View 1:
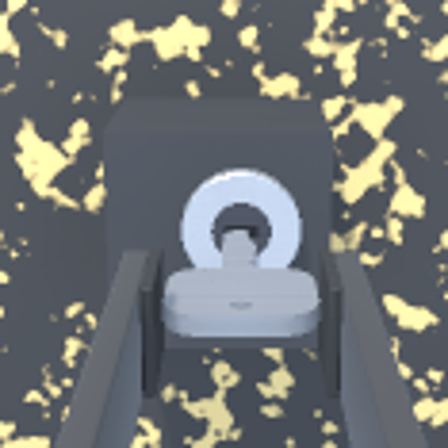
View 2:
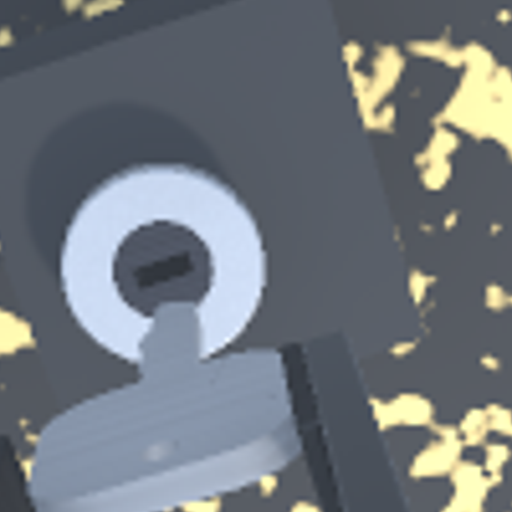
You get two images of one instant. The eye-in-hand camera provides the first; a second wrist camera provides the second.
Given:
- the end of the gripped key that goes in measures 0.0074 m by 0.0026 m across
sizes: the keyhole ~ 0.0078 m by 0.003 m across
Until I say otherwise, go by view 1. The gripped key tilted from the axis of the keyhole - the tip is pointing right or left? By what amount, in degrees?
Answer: 0°
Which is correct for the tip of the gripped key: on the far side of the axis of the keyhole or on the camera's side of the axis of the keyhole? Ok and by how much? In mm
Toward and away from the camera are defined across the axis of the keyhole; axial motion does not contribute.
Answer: Camera's side, 2.4 mm
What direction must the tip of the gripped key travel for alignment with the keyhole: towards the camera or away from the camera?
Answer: Away
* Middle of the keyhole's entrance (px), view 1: (241, 231)
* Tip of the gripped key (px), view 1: (241, 235)
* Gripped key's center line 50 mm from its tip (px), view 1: (241, 316)
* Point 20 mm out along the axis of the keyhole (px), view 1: (241, 257)
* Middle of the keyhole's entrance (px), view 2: (163, 270)
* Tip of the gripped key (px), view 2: (168, 313)
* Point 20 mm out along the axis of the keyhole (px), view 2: (161, 314)
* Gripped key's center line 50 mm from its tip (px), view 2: (166, 469)
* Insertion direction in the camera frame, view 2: [-0.02, -0.35, 0.94]
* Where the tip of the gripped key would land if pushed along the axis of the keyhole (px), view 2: (169, 287)
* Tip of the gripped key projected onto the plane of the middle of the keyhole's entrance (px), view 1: (241, 221)
